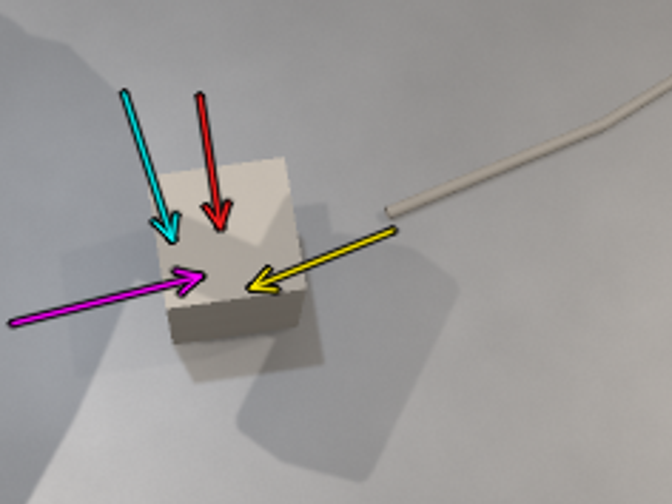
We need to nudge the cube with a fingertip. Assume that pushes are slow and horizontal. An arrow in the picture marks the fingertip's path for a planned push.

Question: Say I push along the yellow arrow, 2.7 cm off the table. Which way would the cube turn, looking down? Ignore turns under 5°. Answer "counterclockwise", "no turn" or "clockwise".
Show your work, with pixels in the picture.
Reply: The push goes from (393, 230) to (251, 287).
In the picture, it goes mostly left.
The center of mass is at (225, 255). Projected to the push's height, it's at (226, 241).
The push's line passes below the center of mass.
Pushing left, below the center of mass, turns it clockwise.
Answer: clockwise
